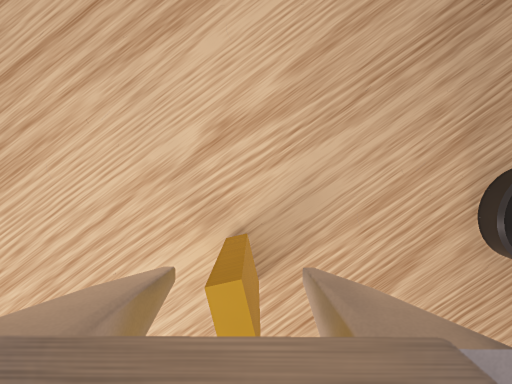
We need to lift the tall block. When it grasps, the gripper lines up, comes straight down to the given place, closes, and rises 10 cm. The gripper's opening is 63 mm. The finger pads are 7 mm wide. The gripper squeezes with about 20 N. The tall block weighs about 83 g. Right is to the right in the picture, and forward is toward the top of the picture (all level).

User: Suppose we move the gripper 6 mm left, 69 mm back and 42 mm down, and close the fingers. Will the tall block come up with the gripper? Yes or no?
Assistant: No

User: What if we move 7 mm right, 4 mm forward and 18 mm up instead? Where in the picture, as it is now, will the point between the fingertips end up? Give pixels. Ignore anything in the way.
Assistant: (251, 284)

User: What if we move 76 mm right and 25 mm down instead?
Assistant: (366, 255)
